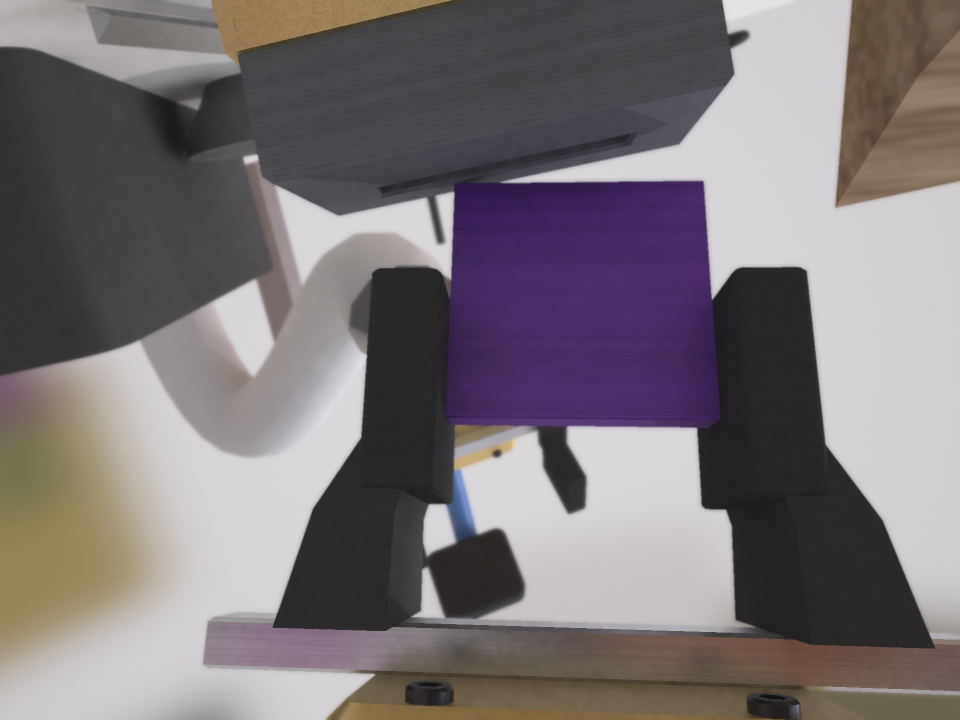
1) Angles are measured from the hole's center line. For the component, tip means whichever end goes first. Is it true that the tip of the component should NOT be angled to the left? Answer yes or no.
no
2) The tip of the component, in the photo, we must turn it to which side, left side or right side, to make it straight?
left
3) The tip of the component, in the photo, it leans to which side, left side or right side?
right
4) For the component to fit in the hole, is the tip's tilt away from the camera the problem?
Yes
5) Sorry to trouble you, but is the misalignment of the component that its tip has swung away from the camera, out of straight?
Yes
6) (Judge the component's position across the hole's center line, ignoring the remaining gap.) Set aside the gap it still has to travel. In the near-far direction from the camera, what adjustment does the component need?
Move it nearer the camera.
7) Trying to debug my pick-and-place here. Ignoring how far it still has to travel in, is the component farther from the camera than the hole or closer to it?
Farther
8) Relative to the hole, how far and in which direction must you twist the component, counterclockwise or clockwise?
Twist it 3° counterclockwise.
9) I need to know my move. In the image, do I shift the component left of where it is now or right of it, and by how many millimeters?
Left of it, 10 mm
